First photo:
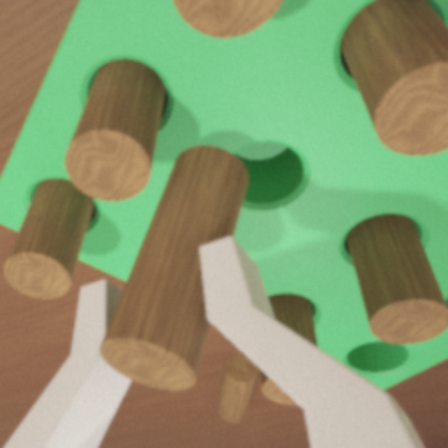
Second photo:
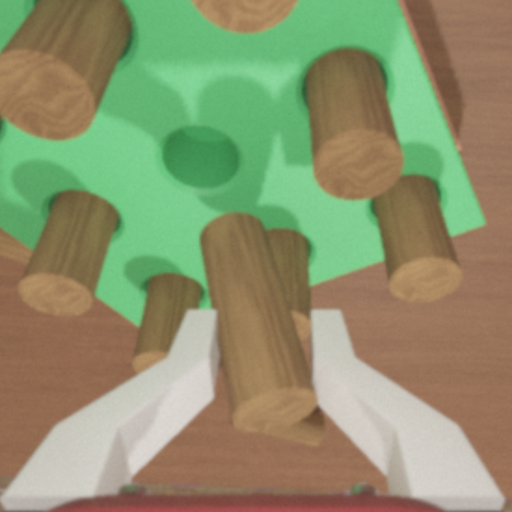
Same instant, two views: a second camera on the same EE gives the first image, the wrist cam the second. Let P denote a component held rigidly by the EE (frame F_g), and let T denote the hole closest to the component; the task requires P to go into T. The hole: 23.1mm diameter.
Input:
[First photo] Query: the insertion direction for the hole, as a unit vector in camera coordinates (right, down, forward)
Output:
[0.14, -0.68, 0.72]
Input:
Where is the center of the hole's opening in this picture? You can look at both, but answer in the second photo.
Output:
(200, 162)
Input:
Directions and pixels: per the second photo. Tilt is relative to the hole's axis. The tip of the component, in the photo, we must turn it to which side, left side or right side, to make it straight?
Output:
right
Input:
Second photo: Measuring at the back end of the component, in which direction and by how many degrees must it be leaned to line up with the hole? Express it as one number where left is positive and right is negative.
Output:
+13°
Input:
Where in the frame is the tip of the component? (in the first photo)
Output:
(210, 175)
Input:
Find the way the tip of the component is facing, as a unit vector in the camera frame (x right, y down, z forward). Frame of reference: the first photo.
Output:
[0.32, -0.74, 0.59]
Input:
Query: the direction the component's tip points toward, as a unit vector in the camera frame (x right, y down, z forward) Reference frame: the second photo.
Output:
[-0.24, -0.71, 0.67]
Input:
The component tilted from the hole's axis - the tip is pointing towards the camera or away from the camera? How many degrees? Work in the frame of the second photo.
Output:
away, 3 degrees
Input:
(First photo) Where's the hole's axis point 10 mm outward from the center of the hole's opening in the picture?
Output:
(266, 198)
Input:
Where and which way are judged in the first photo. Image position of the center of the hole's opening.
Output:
(264, 177)
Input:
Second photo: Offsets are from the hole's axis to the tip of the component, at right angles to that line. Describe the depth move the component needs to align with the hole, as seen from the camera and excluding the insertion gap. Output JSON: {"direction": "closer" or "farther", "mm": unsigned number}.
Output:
{"direction": "closer", "mm": 15.4}
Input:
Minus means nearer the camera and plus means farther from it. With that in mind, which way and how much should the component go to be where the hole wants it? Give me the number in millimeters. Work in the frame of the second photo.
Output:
-15.4 mm
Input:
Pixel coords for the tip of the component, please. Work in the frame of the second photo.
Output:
(232, 236)
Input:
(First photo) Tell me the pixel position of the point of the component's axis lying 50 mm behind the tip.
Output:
(156, 334)
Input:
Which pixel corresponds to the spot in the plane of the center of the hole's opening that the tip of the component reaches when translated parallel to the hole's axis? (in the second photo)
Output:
(235, 205)
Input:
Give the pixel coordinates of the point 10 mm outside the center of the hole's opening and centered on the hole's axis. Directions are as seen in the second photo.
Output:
(196, 184)
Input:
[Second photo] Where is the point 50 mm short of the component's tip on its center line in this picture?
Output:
(268, 382)
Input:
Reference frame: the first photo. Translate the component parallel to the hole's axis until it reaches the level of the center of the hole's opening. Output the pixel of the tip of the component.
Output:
(210, 145)
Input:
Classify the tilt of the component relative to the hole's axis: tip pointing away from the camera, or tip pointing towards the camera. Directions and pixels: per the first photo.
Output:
towards
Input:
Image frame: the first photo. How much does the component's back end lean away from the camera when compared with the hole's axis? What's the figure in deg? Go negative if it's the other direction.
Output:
5
